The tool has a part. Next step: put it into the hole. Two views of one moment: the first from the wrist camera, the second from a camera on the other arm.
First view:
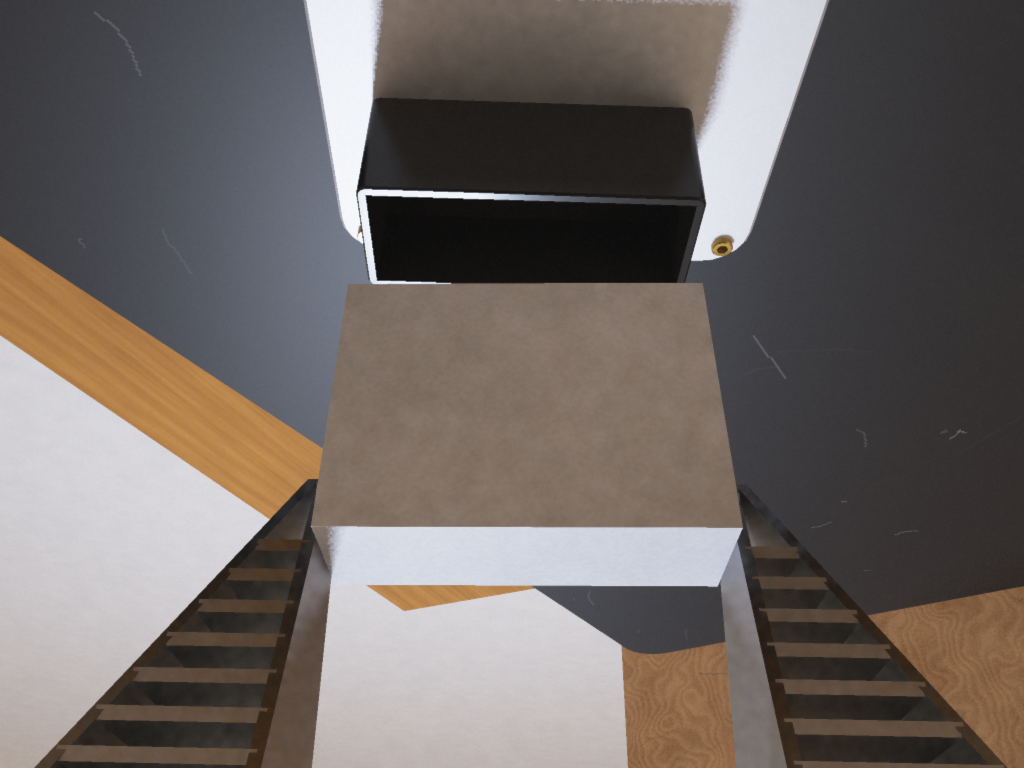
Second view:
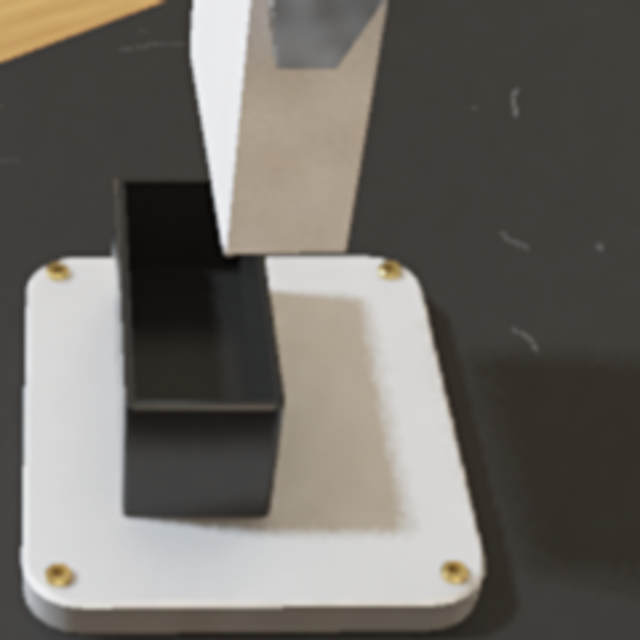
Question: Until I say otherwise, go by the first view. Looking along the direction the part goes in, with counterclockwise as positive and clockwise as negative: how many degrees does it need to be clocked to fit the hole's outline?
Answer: -2°
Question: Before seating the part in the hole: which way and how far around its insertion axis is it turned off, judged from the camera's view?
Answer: counterclockwise 2°
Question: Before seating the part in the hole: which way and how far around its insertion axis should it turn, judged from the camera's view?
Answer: clockwise 2°
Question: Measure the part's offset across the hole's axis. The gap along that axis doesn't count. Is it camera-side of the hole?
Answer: Yes.
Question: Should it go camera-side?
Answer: No.
